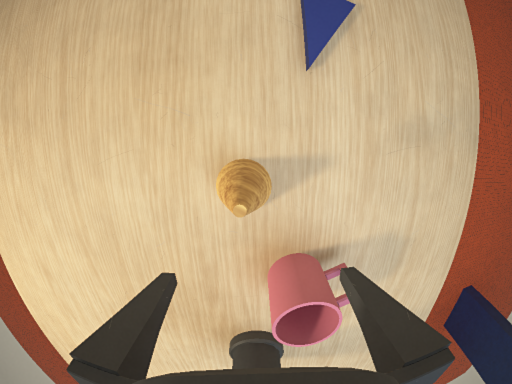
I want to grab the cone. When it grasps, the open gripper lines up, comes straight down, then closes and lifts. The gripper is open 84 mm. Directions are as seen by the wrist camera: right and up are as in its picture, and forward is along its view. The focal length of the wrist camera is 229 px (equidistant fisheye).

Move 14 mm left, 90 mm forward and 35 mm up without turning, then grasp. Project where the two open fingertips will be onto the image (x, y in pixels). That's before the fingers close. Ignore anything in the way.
(193, 202) and (289, 199)

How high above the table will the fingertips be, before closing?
52 mm

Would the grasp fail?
No.

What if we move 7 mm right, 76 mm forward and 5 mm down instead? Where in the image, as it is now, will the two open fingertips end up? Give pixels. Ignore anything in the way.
(214, 250) and (316, 247)

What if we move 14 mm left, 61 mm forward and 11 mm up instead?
(184, 234) and (294, 232)

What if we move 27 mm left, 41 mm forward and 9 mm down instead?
(160, 265) and (279, 266)

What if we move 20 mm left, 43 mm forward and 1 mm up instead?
(170, 253) and (290, 252)

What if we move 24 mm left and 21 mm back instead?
(116, 287) and (303, 293)

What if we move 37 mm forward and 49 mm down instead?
(199, 321) and (315, 317)

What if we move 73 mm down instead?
(191, 378) and (324, 375)

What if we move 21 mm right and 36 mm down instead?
(219, 338) and (366, 325)
